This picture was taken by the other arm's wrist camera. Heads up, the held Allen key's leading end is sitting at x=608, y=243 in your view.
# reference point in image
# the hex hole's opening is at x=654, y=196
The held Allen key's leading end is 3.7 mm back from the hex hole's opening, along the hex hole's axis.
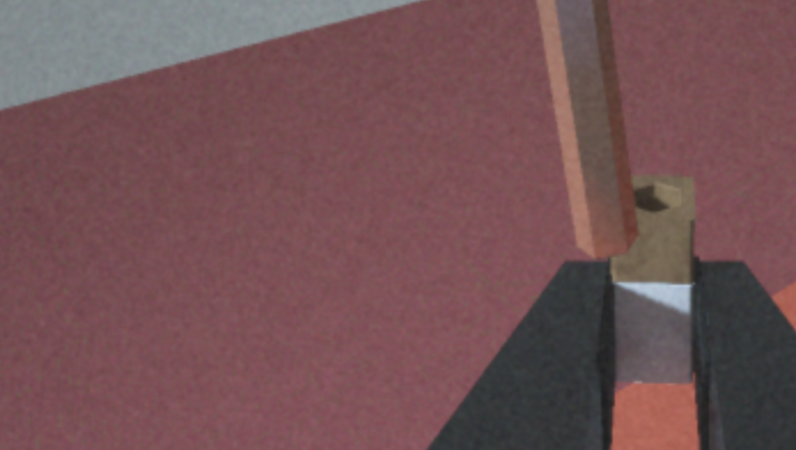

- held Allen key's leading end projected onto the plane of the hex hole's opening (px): x=609, y=274
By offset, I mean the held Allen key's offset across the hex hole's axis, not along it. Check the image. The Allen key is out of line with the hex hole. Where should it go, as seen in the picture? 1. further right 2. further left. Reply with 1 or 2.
1
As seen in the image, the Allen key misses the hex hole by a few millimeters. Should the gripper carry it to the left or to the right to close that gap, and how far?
To the right, 5.2 mm
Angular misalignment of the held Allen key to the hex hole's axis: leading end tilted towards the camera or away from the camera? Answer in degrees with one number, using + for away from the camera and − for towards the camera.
1.2
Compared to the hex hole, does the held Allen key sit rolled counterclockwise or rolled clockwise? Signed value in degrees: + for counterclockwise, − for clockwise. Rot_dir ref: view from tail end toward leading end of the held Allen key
-18.5
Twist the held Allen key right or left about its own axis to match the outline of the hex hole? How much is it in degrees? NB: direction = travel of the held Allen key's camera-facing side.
right, 18.5°
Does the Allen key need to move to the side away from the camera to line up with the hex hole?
Yes
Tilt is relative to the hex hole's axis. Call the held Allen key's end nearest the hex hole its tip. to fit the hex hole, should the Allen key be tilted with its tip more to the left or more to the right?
left
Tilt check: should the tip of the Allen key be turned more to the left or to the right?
left
